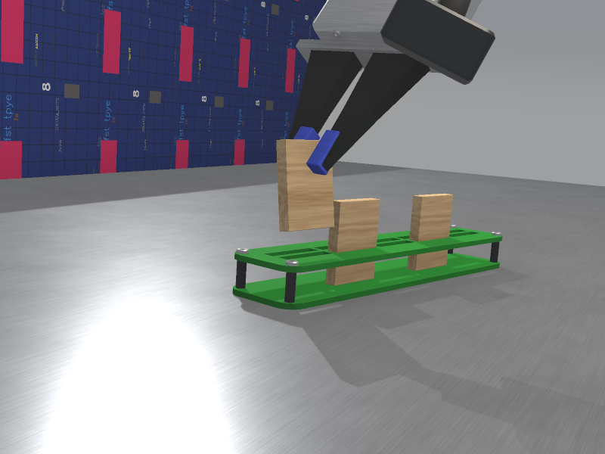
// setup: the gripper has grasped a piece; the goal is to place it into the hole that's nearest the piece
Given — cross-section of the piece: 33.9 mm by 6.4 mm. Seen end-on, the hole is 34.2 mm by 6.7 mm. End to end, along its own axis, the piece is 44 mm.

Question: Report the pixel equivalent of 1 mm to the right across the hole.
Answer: 2.0

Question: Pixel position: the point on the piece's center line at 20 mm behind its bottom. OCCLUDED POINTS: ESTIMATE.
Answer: (306, 189)

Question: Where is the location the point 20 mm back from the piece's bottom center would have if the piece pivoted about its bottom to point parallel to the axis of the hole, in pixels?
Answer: (310, 189)

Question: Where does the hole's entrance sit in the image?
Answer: (306, 255)

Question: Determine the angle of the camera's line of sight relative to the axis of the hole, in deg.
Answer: 80

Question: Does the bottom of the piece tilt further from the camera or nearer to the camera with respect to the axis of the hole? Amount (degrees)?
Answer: 5° nearer

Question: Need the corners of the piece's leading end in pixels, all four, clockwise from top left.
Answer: (279, 231), (325, 227), (334, 227), (288, 231)

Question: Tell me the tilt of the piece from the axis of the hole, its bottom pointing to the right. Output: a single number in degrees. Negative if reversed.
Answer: 6

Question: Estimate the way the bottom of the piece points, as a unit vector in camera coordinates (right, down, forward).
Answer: [0.03, 1.00, 0.05]

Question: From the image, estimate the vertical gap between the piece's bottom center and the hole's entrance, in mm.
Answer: 13.3

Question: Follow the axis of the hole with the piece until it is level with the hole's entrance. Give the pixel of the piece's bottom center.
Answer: (305, 255)

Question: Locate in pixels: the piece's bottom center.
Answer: (307, 229)

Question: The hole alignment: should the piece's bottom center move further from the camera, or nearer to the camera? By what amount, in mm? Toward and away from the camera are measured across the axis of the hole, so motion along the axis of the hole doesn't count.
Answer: Can't tell exactly from this view: somewhere between 8.0 mm nearer and 4.0 mm further. A closer look or another angle would help.

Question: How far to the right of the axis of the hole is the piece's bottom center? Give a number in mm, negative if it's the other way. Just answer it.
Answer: -0.1
